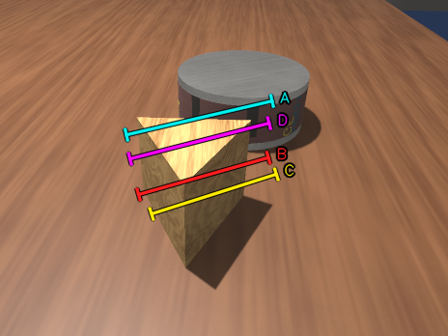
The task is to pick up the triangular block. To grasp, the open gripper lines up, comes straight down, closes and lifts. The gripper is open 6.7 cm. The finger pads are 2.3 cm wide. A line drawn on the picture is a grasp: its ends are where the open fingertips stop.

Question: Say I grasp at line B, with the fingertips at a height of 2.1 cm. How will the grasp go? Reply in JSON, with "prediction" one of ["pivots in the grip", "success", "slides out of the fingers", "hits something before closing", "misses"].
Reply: {"prediction": "success"}
